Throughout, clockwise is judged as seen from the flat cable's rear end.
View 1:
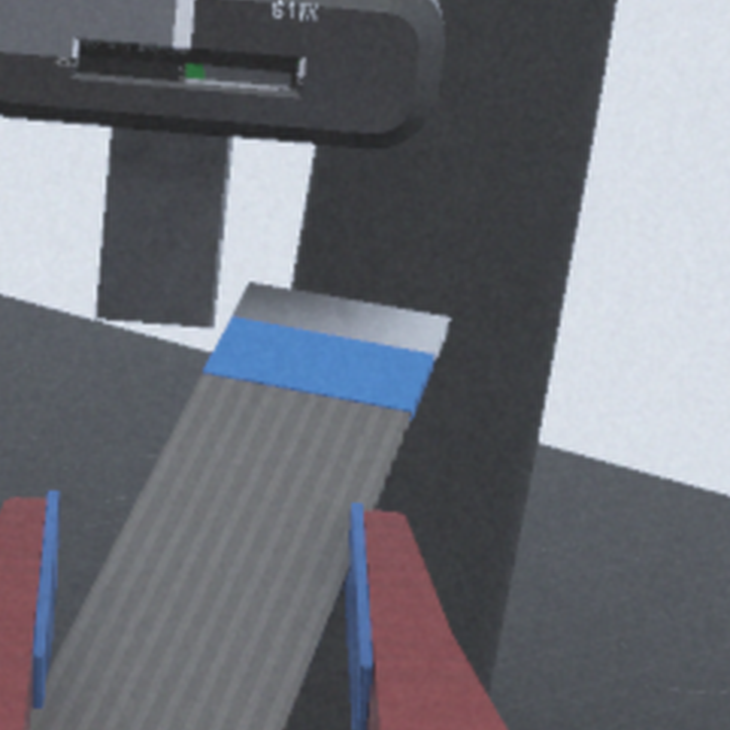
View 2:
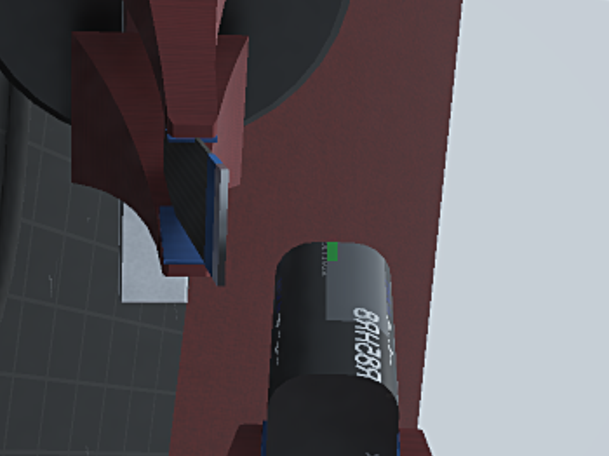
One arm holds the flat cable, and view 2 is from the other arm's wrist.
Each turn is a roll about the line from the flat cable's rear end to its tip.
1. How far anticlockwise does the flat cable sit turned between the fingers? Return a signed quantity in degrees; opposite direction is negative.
2
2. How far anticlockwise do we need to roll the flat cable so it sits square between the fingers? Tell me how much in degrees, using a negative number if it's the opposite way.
-2
